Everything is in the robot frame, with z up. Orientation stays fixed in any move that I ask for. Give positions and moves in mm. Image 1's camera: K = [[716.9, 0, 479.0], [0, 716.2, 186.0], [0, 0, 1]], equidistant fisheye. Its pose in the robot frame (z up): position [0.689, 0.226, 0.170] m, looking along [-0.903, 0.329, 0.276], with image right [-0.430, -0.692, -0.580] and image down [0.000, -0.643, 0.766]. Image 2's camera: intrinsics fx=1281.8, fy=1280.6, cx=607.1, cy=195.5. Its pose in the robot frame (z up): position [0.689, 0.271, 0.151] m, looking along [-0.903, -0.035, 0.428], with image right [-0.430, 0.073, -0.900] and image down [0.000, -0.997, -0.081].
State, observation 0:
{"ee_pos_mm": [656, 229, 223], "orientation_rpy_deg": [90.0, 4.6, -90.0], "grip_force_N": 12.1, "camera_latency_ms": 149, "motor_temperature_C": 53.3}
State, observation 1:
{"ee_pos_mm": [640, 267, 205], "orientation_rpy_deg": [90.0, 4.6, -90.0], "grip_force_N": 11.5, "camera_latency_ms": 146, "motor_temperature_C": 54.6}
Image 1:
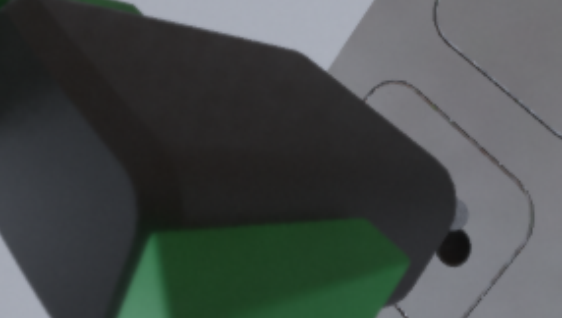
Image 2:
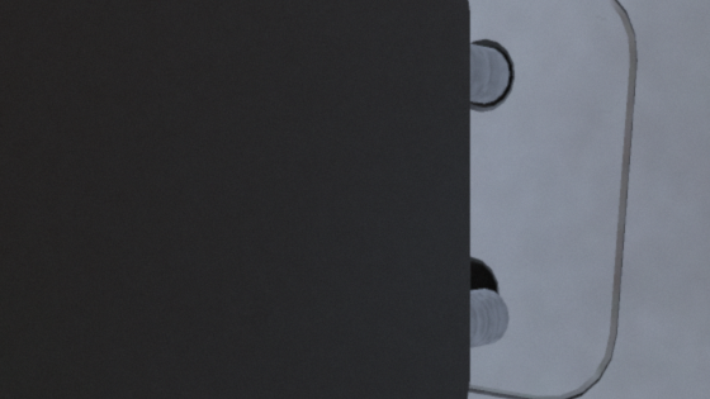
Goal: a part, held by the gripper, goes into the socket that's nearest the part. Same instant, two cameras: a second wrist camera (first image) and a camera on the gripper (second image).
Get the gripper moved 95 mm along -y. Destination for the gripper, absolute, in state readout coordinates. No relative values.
[640, 172, 205]

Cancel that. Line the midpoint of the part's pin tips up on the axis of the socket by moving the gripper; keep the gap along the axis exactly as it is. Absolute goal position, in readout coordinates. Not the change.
[640, 267, 212]

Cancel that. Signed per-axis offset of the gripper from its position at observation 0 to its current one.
[-16, 38, -18]
